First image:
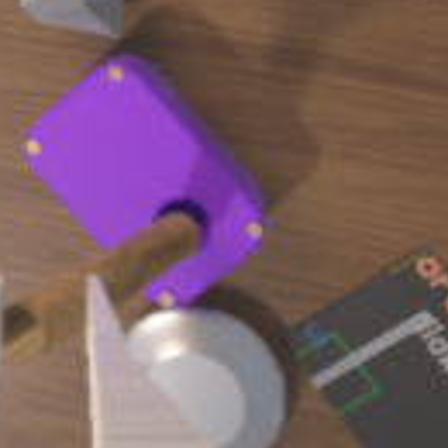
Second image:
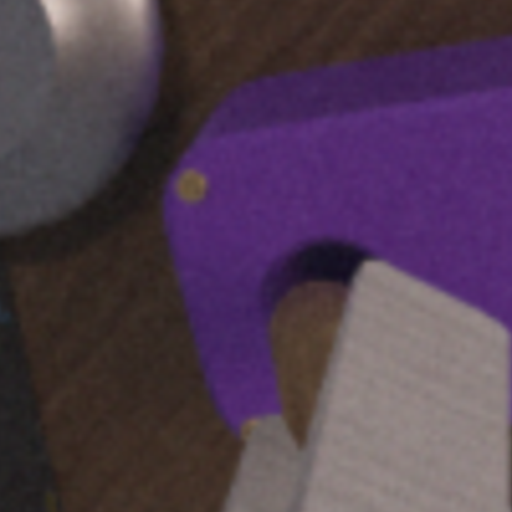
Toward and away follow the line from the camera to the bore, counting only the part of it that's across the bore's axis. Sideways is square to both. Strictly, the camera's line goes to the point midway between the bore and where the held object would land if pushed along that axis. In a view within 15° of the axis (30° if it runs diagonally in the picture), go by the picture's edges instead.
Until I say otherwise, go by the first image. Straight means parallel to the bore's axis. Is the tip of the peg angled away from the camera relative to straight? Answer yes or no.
no

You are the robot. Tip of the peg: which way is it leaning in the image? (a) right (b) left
a
